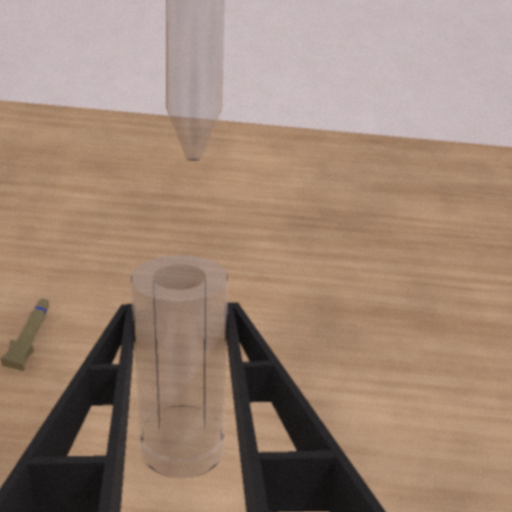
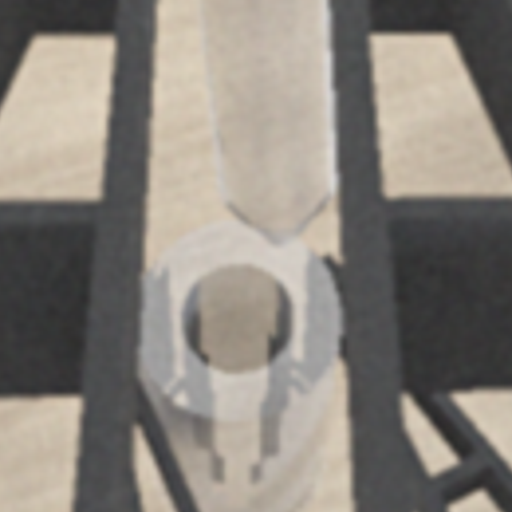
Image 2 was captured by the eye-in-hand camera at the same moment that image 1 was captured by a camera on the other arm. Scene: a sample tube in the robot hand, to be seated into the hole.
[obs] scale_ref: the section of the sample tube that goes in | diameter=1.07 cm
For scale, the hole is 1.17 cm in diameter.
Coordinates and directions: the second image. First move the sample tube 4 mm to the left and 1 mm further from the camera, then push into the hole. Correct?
No. Tilt the sample tube's tail end 3° to the right and 10° nearer to the camera, pivoting on its tip. Then make that move, and slide it straight in.
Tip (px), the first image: [193, 159]
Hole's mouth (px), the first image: [179, 276]
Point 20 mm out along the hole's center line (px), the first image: [177, 189]
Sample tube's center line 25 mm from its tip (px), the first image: [195, 20]
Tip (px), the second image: [281, 234]
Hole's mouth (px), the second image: [237, 318]
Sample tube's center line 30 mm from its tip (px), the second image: [266, 42]
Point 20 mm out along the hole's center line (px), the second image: [237, 247]
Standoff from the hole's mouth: 27 mm
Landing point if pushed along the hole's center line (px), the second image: [277, 331]
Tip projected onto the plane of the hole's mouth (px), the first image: [194, 283]
